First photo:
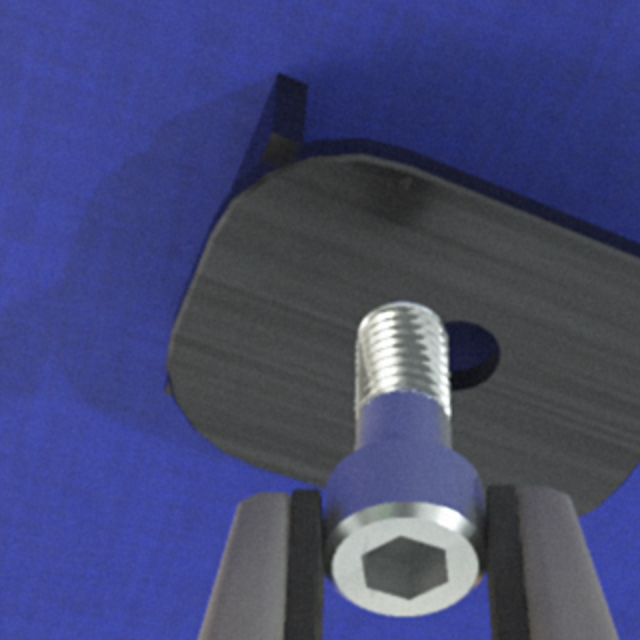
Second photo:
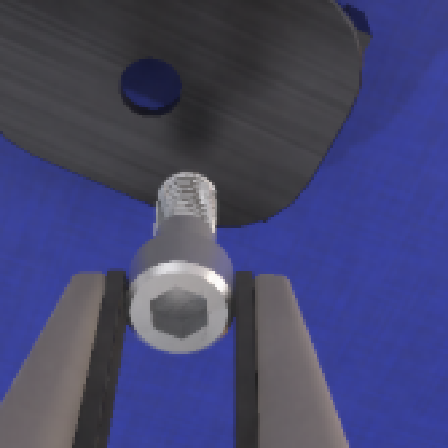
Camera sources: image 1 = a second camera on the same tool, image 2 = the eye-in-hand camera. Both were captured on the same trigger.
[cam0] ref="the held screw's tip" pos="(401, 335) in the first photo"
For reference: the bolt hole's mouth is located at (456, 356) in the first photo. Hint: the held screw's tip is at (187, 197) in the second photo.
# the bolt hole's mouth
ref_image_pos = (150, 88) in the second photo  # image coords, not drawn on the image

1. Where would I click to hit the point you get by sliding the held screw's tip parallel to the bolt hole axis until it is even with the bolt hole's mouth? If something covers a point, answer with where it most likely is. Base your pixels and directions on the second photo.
(190, 161)
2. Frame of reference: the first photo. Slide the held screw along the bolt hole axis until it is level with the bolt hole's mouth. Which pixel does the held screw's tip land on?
(400, 262)
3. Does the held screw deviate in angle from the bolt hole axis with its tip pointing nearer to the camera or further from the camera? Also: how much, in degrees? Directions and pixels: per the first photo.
0 degrees
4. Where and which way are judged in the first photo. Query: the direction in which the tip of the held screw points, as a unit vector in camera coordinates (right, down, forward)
[0.00, -0.74, 0.67]
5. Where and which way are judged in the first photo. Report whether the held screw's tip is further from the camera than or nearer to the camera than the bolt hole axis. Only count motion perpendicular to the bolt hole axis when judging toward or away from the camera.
nearer
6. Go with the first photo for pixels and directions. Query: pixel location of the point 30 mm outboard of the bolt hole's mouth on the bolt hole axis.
(470, 579)
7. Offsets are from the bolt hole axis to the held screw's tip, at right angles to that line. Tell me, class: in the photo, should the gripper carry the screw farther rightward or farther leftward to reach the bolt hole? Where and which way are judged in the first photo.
It should carry it farther rightward.
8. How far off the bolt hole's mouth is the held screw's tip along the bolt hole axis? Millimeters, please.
11.0 mm
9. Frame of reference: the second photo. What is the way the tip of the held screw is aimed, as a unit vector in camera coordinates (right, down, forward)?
[0.00, -0.46, 0.89]
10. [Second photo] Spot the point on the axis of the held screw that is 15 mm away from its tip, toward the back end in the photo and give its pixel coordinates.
(183, 254)
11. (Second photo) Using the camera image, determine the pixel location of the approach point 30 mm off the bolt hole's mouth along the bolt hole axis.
(132, 186)
